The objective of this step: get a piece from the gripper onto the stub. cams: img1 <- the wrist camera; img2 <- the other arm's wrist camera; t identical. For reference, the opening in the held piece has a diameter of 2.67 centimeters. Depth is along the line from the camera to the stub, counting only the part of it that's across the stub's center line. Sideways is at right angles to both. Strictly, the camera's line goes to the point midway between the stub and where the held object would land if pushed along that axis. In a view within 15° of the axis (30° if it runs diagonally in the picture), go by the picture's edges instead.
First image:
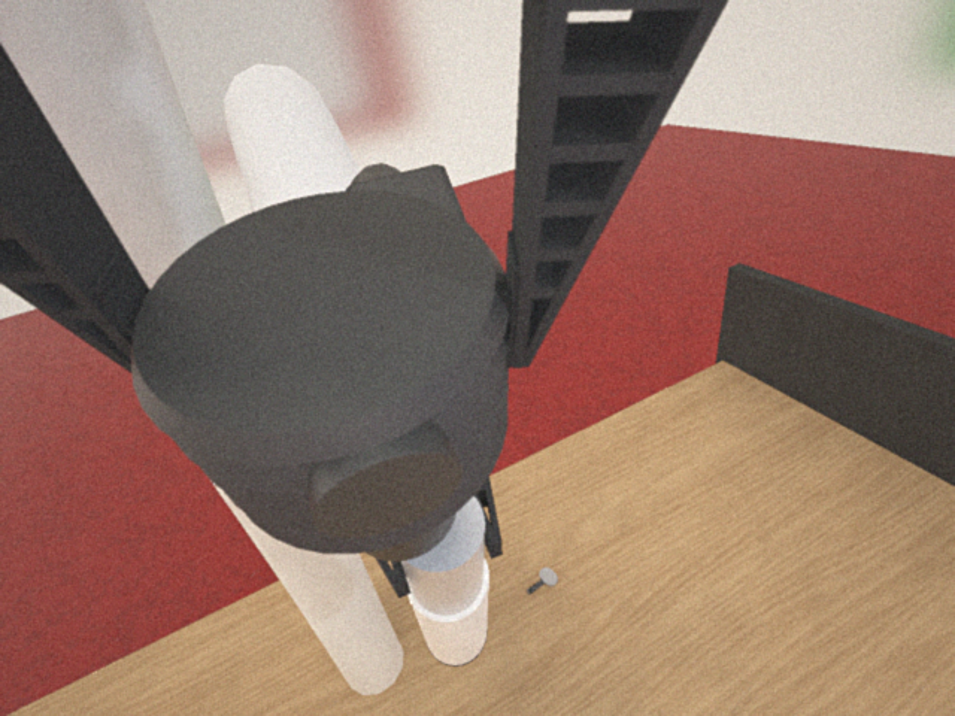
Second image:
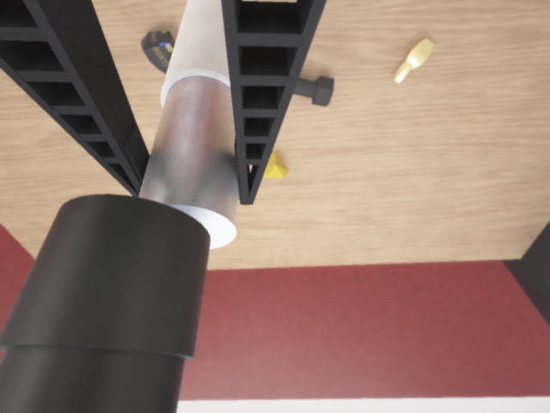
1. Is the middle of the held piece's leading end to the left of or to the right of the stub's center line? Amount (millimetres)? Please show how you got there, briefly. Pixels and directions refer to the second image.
Leading end at [140, 231], stub at [186, 230]
Gap along the axis ≈ 4.1 mm
Pushed straight on, it lands at [144, 215]
Its miss has a component of 43.3 px to the left
Scale that way ≈ 4.35 px/mm
Offset = 43.3 / 4.35 = 10.0 mm
Answer: Left, 10.0 mm
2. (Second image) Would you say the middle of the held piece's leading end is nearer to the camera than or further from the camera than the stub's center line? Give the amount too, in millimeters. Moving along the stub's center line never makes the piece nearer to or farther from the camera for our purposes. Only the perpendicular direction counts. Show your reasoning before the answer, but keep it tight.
The second image: leading end at [140, 231], stub at [186, 230]
The first image: leading end at [401, 503], stub at [438, 524]
Let g be the gap along the axis, d the offset away from the second image's camera, and s the offset to the right in the second image
s ≈ -10.0 mm
In the second image it looks 1.5 mm out along the axis: 0.9 g + 0.43 d + 0.03 s = 1.5
In the first image it looks 7.3 mm out along the axis: 0.38 g - 0.91 d - 0.17 s = 7.3
Solving: g = 4.1 mm, d = -4.4 mm
Answer: Nearer, 4.4 mm
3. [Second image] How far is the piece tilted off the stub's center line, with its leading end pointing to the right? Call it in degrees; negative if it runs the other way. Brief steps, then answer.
Leading end at [140, 231]
30 mm back along its center line: [95, 389]
If it were straight, that would be at [101, 389]
The difference has a component of 6.3 px to the left
At about 6.59 px/mm, that's 6.3 / 6.59 = 1.0 mm
Its tail end leans asin(1.0 / 30) = 2° that way, so its leading end points to the right
Answer: 2
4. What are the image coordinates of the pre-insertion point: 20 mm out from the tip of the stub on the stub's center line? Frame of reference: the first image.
[433, 492]
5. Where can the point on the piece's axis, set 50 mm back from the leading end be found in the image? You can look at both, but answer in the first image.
[363, 399]
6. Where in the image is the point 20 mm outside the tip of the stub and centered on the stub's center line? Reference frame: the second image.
[172, 312]
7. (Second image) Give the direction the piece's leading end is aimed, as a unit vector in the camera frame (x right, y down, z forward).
[0.02, -0.85, 0.52]
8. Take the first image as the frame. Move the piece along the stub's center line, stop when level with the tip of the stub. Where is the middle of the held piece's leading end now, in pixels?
[403, 509]
